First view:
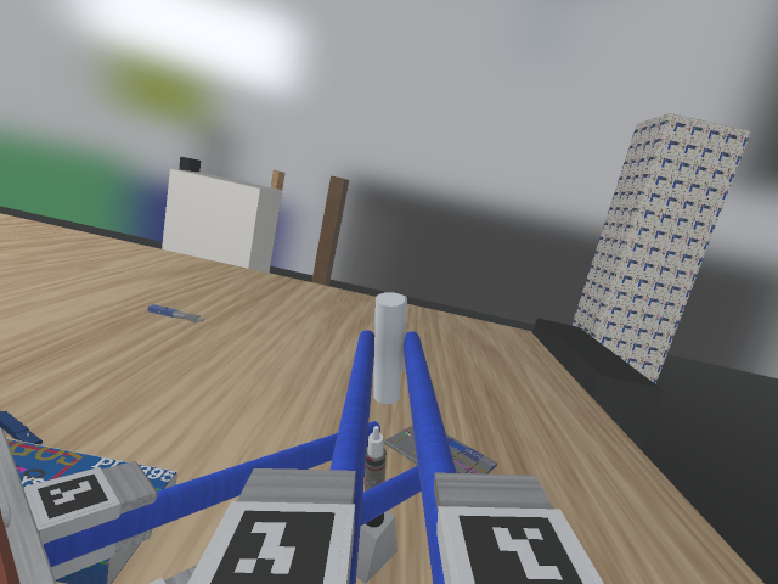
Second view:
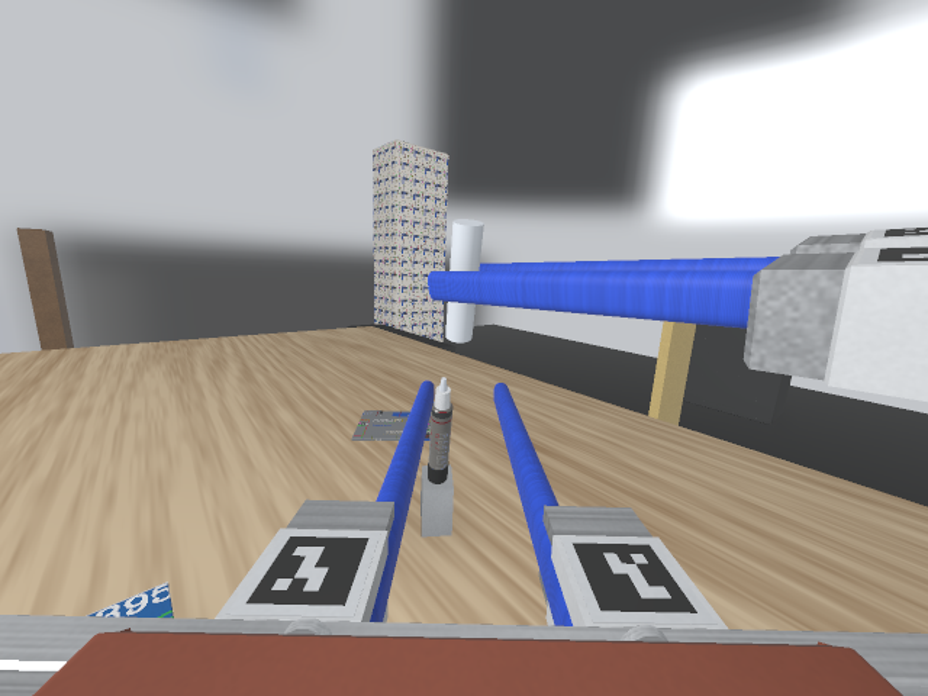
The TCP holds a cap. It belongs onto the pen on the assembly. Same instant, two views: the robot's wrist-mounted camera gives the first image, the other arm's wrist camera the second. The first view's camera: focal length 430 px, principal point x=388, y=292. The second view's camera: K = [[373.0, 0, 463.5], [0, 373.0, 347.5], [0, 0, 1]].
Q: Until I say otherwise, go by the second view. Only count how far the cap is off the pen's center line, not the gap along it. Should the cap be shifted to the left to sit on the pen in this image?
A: Yes

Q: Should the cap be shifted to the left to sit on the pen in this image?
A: Yes

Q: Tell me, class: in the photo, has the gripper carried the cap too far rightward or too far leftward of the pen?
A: It has carried it too far rightward.
